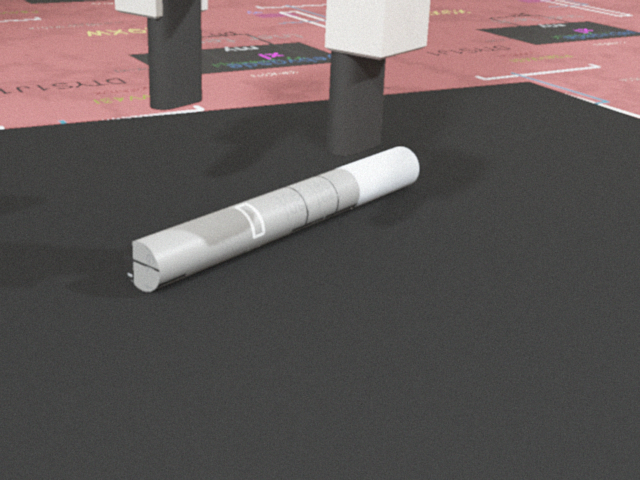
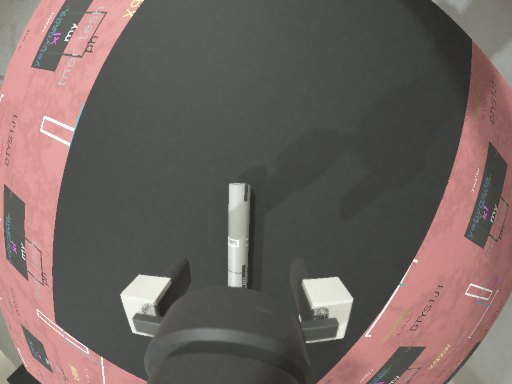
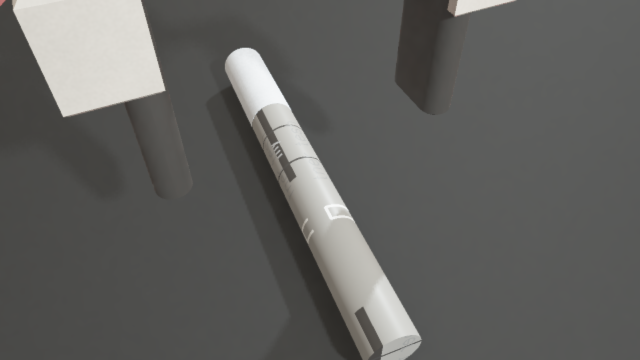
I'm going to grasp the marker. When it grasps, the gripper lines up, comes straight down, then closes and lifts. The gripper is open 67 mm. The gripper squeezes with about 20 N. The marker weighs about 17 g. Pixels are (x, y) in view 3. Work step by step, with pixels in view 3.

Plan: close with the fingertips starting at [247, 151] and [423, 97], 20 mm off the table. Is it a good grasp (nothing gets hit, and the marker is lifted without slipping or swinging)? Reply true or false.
Way in: clear.
Between the pads: nothing. They close 4 mm short of it.
Answer: false
